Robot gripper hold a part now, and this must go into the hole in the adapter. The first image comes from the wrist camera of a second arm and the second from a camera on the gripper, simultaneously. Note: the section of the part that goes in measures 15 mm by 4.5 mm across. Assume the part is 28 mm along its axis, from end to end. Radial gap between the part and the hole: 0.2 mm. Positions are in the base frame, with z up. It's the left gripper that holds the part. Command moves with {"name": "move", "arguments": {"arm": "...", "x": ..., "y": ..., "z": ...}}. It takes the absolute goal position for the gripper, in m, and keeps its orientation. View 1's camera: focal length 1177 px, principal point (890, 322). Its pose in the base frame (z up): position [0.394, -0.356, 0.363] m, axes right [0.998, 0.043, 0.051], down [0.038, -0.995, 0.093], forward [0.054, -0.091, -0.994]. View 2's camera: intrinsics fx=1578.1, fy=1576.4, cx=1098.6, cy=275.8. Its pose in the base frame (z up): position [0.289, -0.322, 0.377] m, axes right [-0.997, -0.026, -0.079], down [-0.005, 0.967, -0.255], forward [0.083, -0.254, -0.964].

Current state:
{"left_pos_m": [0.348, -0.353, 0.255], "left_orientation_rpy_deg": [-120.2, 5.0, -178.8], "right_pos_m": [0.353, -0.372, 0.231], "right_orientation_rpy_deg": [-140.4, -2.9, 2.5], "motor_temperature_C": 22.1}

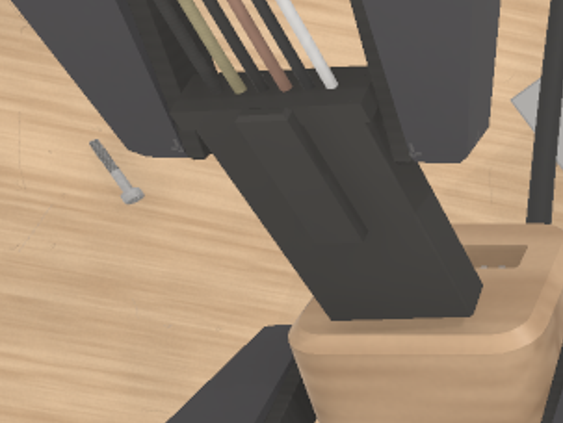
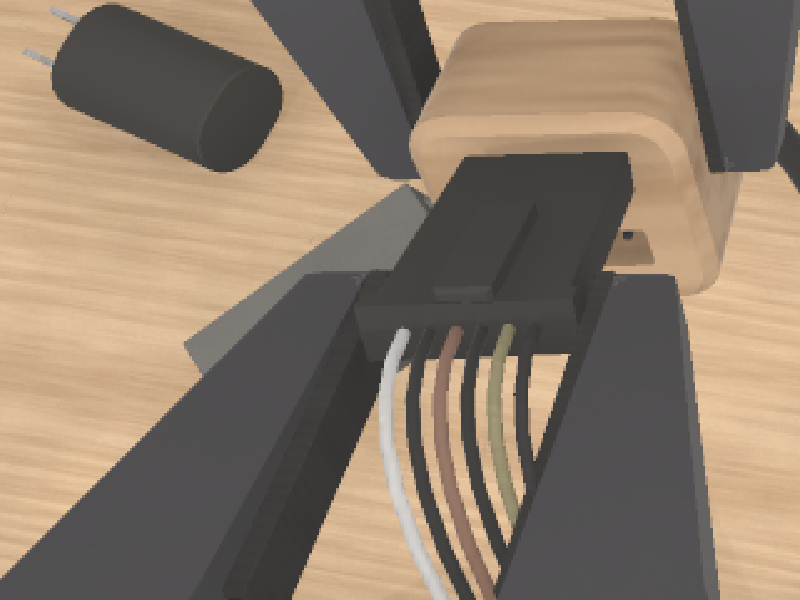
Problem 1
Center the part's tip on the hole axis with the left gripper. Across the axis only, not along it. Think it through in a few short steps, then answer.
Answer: Now at [0.348, -0.353, 0.255]
Move by [0.001, 0.006, -0.009]
x: 0.348 + 0.001 = 0.349
y: -0.353 + 0.006 = -0.347
z: 0.255 - 0.009 = 0.246
So: {"name": "move", "arguments": {"arm": "left", "x": 0.349, "y": -0.347, "z": 0.246}}
